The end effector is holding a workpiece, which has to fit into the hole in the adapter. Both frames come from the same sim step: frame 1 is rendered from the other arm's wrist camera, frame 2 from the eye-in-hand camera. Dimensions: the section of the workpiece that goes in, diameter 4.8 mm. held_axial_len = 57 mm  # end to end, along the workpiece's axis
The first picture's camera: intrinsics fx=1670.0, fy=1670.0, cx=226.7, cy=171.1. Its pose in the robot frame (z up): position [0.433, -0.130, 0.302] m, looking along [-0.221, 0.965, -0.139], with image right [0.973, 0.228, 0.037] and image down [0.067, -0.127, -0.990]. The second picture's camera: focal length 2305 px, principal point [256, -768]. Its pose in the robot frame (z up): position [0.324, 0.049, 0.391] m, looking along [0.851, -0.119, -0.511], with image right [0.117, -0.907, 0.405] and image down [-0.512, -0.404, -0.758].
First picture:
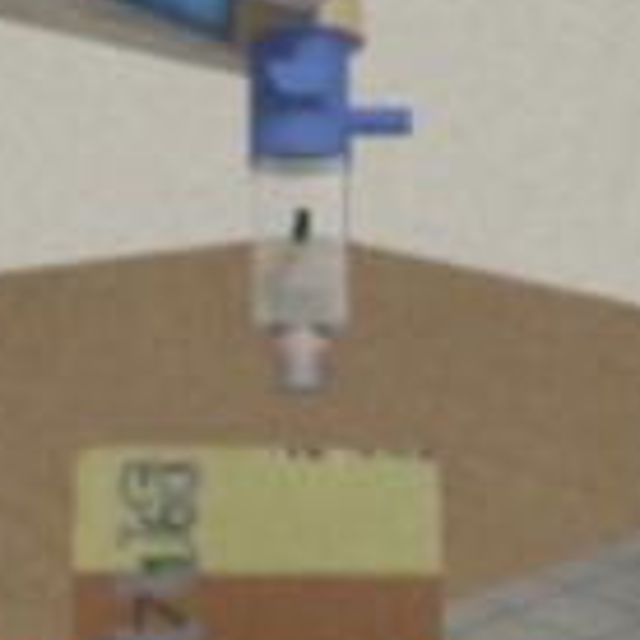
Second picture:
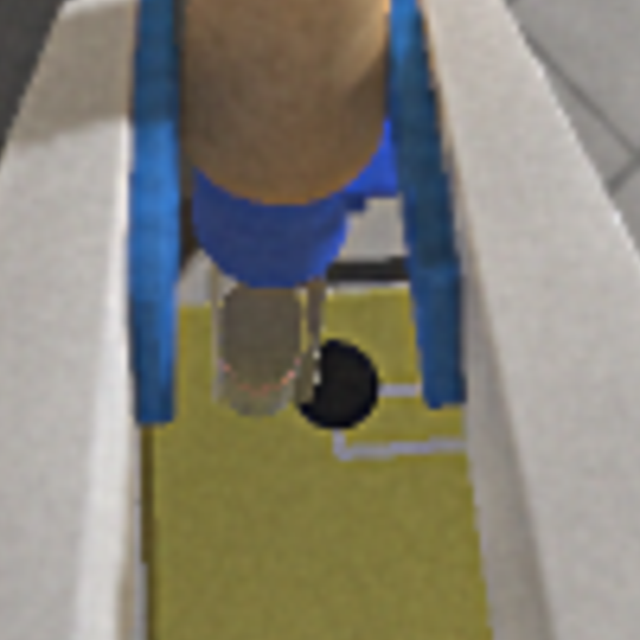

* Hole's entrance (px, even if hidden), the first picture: [337, 472]
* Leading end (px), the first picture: [299, 391]
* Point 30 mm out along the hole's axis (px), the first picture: [333, 116]
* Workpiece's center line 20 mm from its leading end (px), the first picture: [299, 158]
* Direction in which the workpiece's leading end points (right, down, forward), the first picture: [-0.01, 0.97, -0.24]
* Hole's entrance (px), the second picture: [334, 384]
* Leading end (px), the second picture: [256, 380]
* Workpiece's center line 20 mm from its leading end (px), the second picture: [271, 207]
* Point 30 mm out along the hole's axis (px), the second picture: [326, 131]
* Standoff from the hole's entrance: 7.4 mm
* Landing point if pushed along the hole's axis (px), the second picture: [261, 436]
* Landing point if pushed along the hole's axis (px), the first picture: [299, 480]
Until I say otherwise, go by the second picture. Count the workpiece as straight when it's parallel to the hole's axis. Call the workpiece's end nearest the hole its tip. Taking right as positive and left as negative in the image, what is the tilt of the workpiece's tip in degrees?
-4°
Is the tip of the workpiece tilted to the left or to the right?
The tip is tilted to the left.
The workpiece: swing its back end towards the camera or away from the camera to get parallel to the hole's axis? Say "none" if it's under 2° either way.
none
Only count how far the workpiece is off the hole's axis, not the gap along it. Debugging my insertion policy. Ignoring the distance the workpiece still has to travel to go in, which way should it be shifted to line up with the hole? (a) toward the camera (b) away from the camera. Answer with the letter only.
b
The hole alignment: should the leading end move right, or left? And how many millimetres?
4.9 mm right
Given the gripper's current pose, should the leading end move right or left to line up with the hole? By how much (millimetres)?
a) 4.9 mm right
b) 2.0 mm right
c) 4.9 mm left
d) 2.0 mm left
a
